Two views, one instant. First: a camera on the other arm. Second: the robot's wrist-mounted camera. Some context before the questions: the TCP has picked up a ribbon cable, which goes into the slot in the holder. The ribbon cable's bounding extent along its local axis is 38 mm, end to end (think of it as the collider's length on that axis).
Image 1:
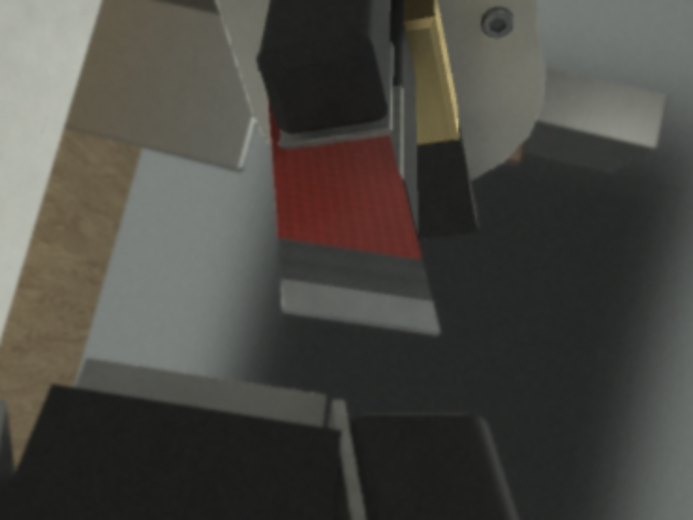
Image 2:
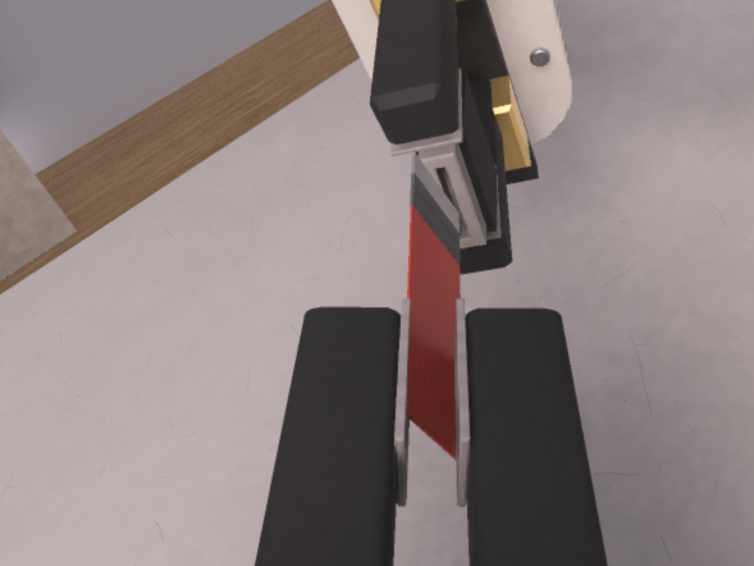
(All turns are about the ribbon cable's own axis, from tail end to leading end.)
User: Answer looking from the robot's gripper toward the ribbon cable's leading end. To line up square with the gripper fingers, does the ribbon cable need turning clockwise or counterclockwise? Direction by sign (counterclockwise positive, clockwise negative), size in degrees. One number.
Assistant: -27
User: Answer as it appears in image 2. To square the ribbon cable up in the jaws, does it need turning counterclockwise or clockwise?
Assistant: Clockwise
